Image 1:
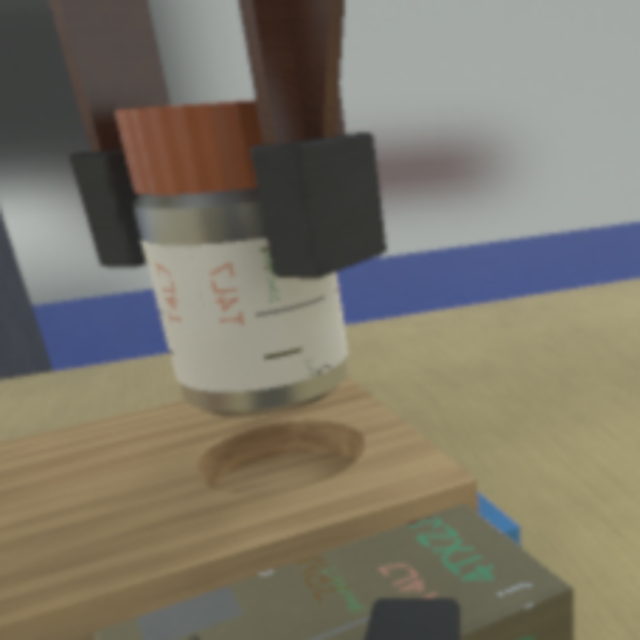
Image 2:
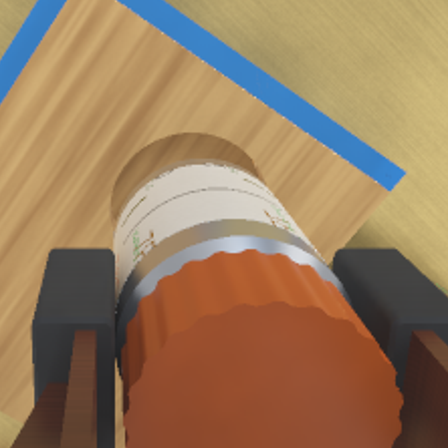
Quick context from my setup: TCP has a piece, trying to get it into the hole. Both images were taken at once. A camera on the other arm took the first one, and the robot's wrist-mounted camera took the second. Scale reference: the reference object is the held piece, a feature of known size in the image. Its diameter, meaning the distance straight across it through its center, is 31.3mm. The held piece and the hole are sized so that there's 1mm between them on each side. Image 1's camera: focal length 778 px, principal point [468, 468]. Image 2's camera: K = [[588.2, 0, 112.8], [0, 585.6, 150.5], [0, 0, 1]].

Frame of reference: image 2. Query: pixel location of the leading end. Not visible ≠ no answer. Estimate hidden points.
[197, 234]
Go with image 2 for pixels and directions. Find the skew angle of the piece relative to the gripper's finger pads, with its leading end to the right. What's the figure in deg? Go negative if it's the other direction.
0
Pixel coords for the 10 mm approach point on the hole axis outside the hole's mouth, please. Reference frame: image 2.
[195, 228]
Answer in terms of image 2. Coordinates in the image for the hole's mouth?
[189, 209]
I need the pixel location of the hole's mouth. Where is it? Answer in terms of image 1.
[281, 453]
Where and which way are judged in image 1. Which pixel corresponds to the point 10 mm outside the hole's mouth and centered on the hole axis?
[272, 406]
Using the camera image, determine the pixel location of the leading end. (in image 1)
[268, 389]
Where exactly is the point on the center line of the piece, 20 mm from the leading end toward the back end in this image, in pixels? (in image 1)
[248, 284]
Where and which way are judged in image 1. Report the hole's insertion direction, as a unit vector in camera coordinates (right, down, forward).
[0.07, 0.89, 0.45]
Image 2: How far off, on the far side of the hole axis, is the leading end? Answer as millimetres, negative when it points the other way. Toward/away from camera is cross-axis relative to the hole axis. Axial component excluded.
0
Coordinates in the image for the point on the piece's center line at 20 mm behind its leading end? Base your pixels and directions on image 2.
[215, 288]
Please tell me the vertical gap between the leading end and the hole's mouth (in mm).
14 mm
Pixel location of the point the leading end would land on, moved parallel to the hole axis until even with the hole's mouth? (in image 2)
[188, 208]
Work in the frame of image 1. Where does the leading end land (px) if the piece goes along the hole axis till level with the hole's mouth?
[281, 453]
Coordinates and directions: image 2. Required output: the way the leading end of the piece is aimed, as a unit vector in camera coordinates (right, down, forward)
[0.00, -0.27, 0.96]
